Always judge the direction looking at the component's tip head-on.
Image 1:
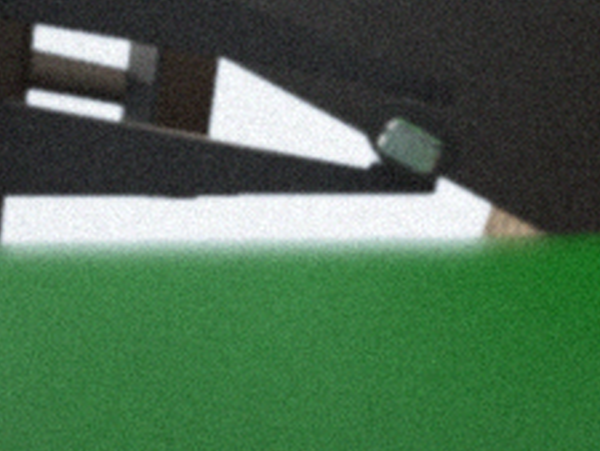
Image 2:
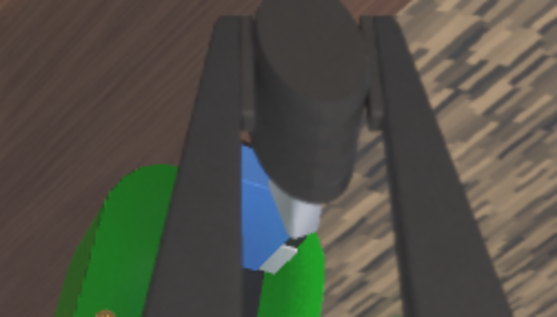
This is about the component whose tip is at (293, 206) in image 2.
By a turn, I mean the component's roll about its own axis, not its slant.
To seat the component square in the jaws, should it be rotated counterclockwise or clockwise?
Counterclockwise

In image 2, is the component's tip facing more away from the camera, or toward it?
Away

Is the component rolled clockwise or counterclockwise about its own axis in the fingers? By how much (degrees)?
19° clockwise
